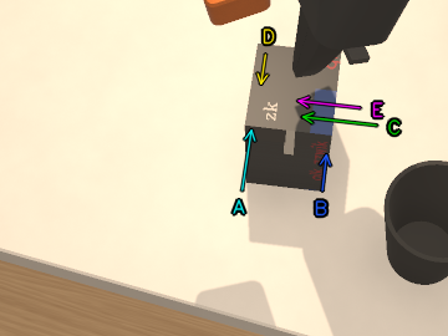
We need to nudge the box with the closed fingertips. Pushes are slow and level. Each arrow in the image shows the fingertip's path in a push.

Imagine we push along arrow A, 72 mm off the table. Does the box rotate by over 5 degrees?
Yes
